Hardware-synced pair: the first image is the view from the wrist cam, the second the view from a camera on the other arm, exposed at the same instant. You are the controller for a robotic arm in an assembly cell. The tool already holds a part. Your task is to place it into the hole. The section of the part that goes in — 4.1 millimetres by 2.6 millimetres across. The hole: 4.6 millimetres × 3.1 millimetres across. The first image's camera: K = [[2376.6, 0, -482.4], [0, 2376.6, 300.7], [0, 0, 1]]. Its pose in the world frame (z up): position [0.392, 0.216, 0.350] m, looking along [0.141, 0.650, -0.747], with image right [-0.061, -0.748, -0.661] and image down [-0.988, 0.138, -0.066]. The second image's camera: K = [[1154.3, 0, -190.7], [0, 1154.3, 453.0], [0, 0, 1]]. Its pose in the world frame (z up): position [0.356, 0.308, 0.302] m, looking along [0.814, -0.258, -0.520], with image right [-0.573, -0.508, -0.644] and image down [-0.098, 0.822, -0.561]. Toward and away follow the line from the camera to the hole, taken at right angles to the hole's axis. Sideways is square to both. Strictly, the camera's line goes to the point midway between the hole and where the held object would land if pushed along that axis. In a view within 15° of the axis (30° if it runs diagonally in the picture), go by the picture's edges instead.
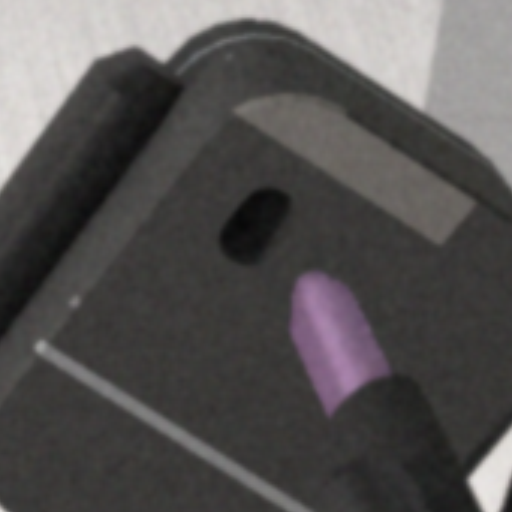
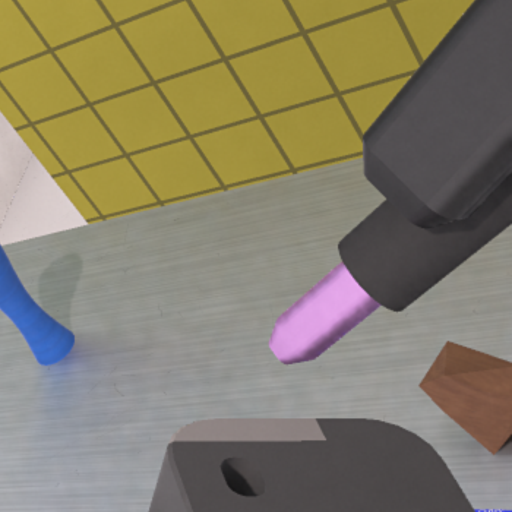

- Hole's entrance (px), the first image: [258, 226]
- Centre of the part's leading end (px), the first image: [309, 288]
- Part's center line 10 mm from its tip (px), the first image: [381, 439]
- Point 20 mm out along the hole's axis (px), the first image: [319, 373]
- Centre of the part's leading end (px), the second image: [279, 352]
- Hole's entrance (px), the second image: [243, 476]
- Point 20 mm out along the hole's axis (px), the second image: [317, 267]
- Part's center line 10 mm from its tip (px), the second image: [382, 265]
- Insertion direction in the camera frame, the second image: [-0.01, 0.74, 0.67]
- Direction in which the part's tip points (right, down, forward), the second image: [-0.39, 0.53, 0.75]
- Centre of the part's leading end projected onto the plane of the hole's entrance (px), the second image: [239, 466]
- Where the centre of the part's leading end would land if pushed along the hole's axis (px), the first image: [273, 210]
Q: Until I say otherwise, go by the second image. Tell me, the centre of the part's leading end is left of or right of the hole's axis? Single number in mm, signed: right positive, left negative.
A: -0.5
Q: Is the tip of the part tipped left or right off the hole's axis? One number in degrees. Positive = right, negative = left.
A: -26
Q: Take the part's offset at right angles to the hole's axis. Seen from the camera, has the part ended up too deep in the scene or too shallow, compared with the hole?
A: Too deep
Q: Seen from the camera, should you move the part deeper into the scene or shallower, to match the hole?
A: Shallower
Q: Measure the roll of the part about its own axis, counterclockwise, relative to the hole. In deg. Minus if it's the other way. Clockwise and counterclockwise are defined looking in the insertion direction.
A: 30
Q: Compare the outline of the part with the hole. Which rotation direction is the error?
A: Counterclockwise
